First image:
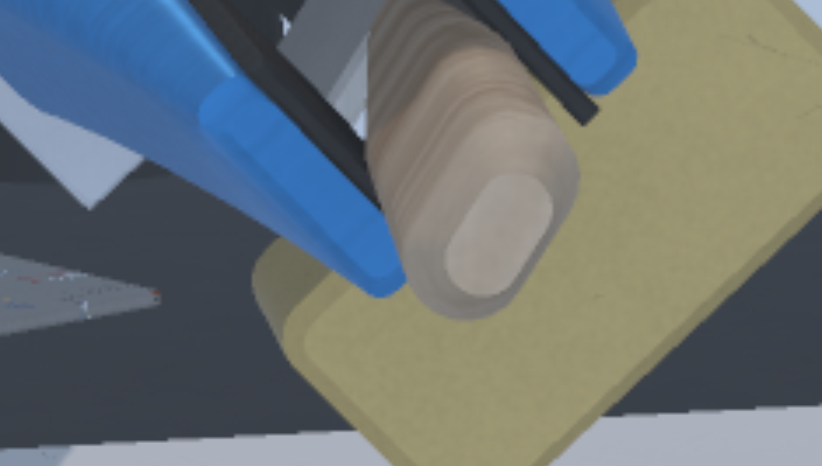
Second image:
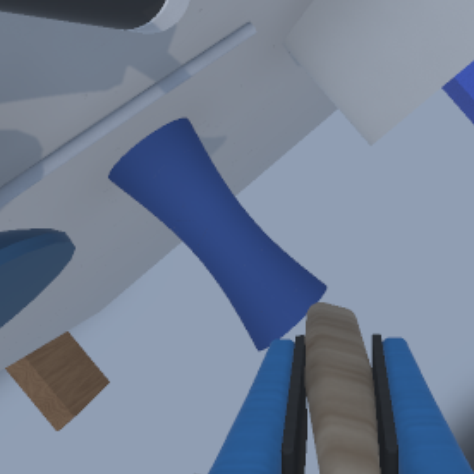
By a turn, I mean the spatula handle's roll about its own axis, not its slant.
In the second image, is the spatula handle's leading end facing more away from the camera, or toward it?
Away
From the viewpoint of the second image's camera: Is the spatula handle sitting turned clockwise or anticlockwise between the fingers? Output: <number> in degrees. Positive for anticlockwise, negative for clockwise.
-15
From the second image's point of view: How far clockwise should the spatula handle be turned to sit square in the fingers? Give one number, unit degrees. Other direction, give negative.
-15
